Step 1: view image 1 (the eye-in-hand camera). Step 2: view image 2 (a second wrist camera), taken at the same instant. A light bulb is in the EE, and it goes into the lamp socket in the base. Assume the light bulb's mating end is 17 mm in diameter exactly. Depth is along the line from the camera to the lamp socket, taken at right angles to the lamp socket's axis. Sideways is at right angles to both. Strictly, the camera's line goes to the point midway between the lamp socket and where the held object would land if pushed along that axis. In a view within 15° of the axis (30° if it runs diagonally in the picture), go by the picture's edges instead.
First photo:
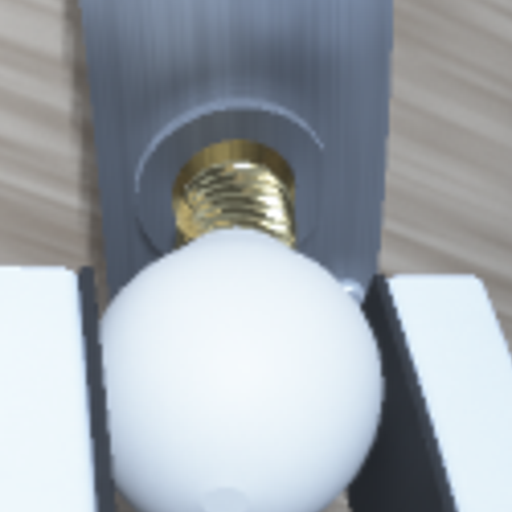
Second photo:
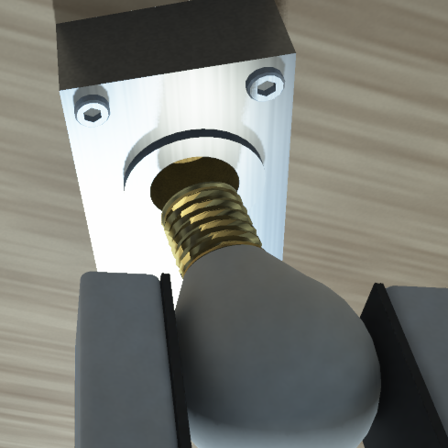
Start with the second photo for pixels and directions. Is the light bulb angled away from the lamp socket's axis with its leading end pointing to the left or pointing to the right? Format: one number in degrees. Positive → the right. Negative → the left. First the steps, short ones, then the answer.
Leading end at (199, 207)
50 mm back along its center line: (293, 436)
If it were straight, that would be at (249, 437)
The difference has a component of 44.3 px to the right
At about 6.44 px/mm, that's 44.3 / 6.44 = 6.9 mm
Its back end leans asin(6.9 / 50) = 8° that way, so its leading end points to the left
Final answer: -8
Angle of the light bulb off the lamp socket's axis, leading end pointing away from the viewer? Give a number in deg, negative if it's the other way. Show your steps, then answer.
If it were straight, the light bulb would be seen about 49° from end-on
It's seen about 52° from end-on
Its back end leans 52 - 49 = 3° away from the viewer, so its leading end points toward the viewer
Final answer: -3
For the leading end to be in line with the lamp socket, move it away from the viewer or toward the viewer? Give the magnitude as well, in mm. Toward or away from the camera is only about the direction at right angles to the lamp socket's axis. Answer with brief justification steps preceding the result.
The second photo: leading end at (199, 207), lamp socket at (194, 188)
The first photo: leading end at (236, 208), lamp socket at (234, 193)
Let g be the gap along the axis, d the offset away from the second photo's camera, and s the offset to the right in the second photo
s ≈ 0.2 mm
In the second photo it looks 4.1 mm out along the axis: 0.74 g + 0.67 d = 4.1
In the first photo it looks 2.1 mm out along the axis: 0.59 g - 0.81 d - 0.06 s = 2.1
Solving: g = 4.8 mm, d = 0.9 mm
Final answer: Toward, 0.9 mm
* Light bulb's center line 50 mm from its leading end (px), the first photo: (227, 465)
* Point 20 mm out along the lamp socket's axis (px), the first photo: (253, 280)
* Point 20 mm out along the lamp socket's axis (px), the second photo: (210, 263)
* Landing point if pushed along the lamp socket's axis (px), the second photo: (195, 190)
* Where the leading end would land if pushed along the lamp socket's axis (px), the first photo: (232, 189)
